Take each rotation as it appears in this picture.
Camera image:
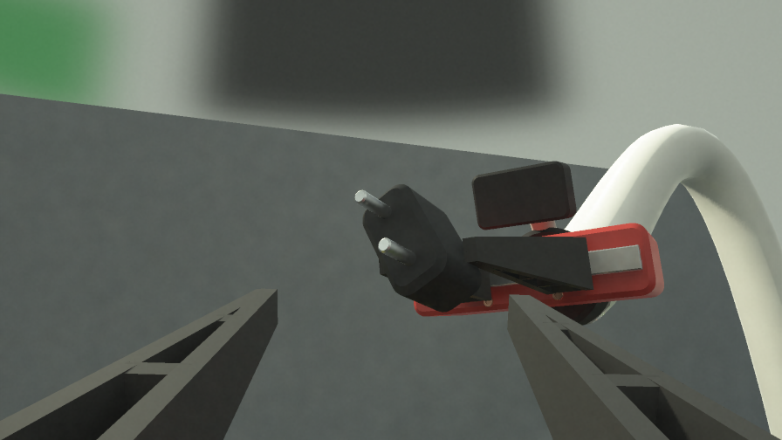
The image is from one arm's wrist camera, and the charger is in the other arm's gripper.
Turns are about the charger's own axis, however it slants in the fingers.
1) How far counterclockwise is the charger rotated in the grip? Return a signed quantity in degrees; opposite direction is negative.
28

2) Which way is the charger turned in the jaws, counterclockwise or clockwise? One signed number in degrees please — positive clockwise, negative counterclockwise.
-28
